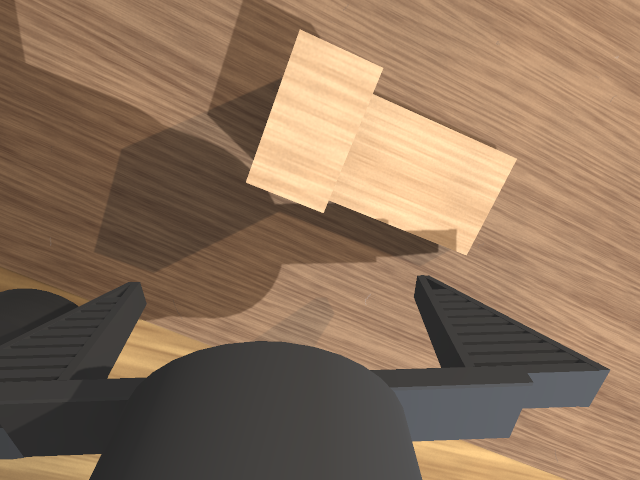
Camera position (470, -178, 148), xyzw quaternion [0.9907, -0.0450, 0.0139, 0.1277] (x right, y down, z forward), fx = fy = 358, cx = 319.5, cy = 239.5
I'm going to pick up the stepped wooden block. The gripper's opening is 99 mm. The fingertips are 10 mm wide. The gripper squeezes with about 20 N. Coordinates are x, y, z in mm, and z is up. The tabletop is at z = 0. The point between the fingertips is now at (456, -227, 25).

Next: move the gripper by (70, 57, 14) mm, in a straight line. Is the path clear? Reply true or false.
false

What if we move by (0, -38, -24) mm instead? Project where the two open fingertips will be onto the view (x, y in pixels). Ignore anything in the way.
(184, 349) and (401, 342)

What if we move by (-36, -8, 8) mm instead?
(34, 333) and (321, 325)

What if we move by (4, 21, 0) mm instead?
(142, 235) and (425, 230)

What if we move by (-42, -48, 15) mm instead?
(35, 447) and (315, 436)
